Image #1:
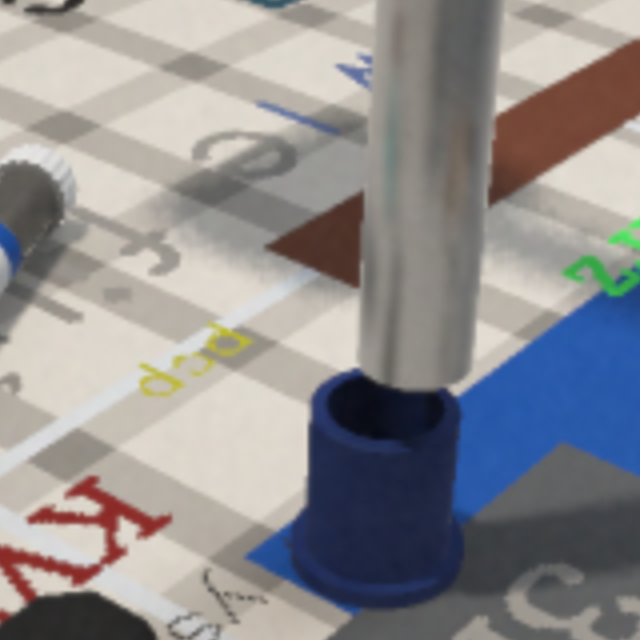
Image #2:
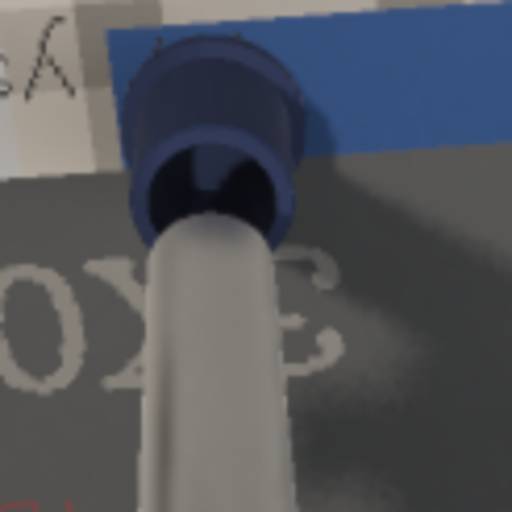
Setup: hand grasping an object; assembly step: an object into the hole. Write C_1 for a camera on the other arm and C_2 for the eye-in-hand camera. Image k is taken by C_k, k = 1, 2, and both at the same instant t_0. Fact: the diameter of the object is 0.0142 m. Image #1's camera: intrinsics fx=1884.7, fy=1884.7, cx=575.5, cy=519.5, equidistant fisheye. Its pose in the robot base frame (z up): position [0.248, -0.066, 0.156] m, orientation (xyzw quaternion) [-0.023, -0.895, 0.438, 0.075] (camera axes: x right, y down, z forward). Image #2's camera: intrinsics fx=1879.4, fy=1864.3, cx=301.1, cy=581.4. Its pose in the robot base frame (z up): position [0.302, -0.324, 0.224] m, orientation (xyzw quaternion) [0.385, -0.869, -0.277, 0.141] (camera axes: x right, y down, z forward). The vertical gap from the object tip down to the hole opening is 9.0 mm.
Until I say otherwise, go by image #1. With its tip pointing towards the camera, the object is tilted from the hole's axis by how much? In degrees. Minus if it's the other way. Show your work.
If it were straight, the object would be seen about 57° from end-on
It's seen about 59° from end-on
Its rear end leans 59 - 57 = 2° away from the camera, so its tip points towards the camera
Final answer: +2
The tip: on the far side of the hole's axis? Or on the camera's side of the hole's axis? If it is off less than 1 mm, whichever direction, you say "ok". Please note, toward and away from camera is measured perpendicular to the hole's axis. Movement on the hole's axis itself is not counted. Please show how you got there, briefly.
Image #1: tip at (415,359), hole at (385,406)
Image #2: tip at (210,272), hole at (212,203)
Let g be the gap along the axis, d the offset away from image #1's camera, and s the offset to the right in image #1
s ≈ 3.2 mm
In image #1 it looks 5.9 mm out along the axis: 0.83 g + 0.56 d = 5.9
In image #2 it looks 7.6 mm out along the axis: 0.42 g - 0.58 d + 0.69 s = 7.6
Solving: g = 9.0 mm, d = -2.8 mm
Final answer: Camera's side
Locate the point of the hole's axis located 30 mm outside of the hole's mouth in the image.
(400,193)
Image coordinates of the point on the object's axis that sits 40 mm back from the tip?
(436,50)
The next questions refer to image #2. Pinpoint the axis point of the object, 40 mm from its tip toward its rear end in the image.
(216,451)
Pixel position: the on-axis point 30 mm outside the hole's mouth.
(210,328)
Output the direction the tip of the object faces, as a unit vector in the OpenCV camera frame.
[-0.05, -0.56, 0.82]
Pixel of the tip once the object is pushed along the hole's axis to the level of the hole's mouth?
(211,237)
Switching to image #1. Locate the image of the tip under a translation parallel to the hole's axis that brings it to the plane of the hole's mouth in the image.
(410,420)
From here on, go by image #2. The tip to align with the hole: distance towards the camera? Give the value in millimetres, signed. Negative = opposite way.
+4.2
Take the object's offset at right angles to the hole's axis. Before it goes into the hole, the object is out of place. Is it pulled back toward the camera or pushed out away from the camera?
Pushed out
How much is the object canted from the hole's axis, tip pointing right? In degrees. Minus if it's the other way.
-1
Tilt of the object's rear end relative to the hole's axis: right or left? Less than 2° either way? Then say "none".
none
